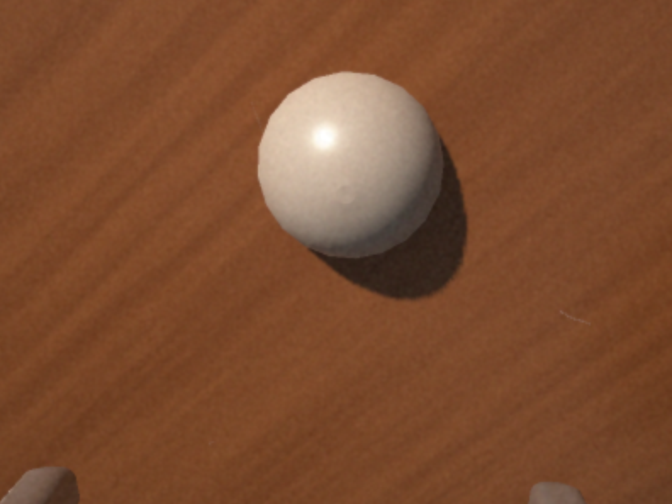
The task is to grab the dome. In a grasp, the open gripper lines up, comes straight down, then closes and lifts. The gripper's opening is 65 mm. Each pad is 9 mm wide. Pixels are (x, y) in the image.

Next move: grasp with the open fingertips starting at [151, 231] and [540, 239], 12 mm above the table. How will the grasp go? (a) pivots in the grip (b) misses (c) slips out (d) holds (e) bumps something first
c
